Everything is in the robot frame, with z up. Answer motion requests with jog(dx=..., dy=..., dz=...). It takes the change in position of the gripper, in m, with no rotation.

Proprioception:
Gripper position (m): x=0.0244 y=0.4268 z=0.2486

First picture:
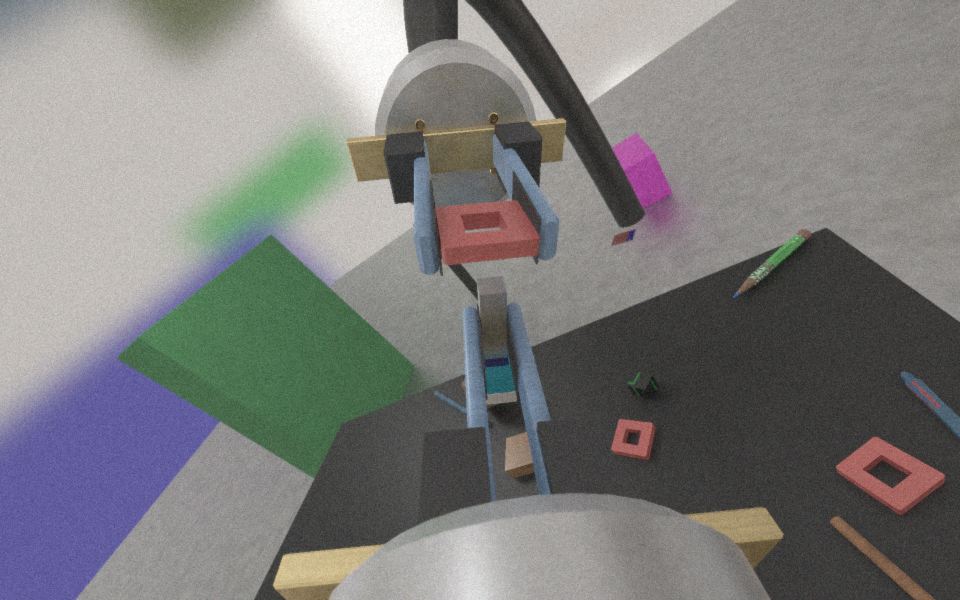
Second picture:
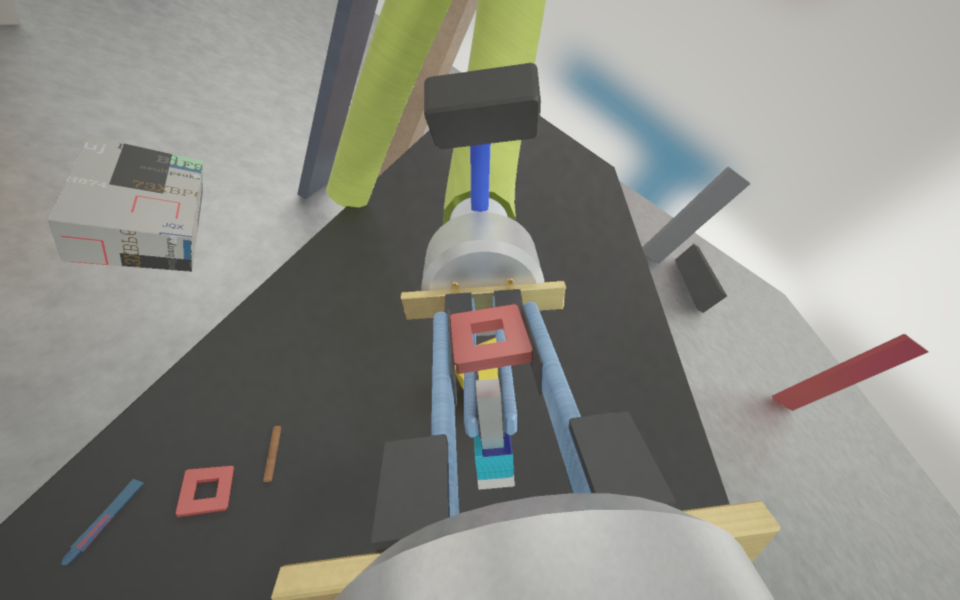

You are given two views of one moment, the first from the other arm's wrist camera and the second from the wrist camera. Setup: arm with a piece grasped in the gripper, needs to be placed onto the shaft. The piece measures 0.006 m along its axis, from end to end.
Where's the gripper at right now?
x=0.0244 y=0.4268 z=0.2486
